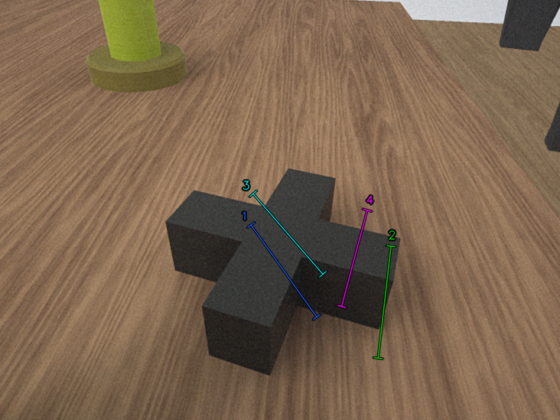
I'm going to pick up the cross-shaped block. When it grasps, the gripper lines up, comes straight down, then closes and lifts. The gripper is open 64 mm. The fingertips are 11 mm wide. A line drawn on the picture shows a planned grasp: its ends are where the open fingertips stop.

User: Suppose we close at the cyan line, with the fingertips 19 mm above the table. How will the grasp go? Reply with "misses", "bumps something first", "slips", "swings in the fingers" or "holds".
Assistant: bumps something first
